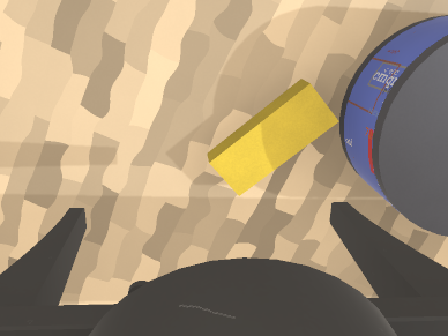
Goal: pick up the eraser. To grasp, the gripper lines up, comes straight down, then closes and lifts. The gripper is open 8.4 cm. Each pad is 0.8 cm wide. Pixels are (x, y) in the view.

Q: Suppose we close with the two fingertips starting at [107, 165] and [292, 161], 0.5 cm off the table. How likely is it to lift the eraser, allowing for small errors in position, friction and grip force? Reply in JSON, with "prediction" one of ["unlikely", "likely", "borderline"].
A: {"prediction": "unlikely"}
